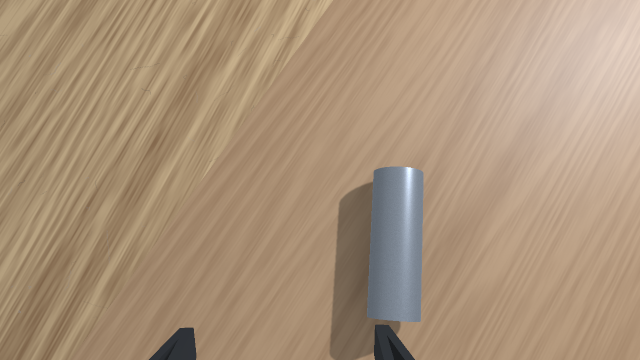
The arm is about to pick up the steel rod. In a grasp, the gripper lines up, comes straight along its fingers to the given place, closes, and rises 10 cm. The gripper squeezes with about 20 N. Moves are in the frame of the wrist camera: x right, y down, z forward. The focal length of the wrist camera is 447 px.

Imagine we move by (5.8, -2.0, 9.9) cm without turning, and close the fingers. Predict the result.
It slips out as the fingers close.
